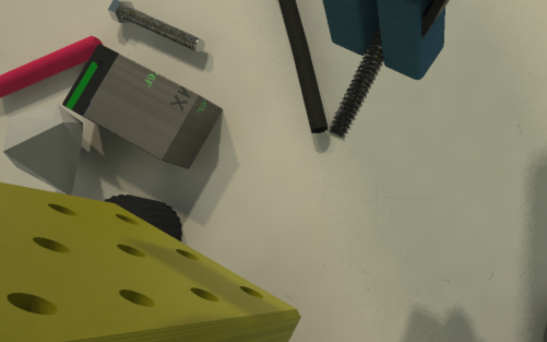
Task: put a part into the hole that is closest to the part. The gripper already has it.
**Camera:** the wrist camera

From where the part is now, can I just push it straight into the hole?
Yes. It's lined up and straight, so push it straight in.
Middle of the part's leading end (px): (334, 137)
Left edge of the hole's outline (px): (239, 286)
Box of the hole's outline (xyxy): [239, 286, 263, 298]
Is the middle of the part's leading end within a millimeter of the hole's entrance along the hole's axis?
No
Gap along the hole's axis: 37.8 mm
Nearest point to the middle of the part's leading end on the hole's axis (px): (334, 137)
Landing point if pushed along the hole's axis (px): (251, 292)
